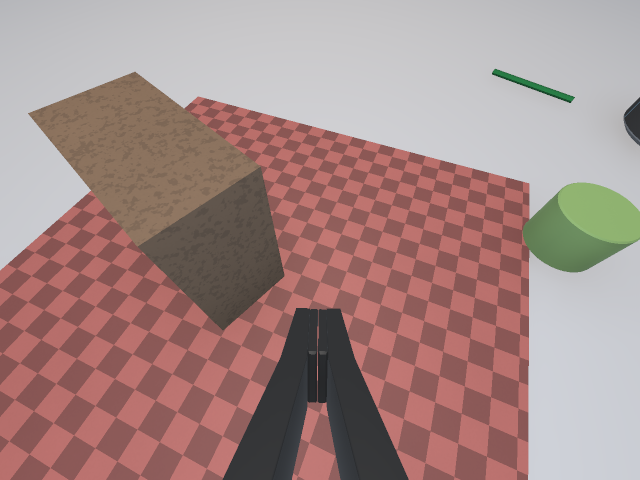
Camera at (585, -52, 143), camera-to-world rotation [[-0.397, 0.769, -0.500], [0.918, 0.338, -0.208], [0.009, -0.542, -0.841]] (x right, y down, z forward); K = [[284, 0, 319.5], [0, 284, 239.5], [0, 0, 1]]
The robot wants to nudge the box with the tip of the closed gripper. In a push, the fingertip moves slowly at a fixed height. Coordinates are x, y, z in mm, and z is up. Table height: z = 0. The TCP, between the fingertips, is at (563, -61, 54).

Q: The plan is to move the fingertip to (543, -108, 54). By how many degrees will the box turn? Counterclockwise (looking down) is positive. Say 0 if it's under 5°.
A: 0
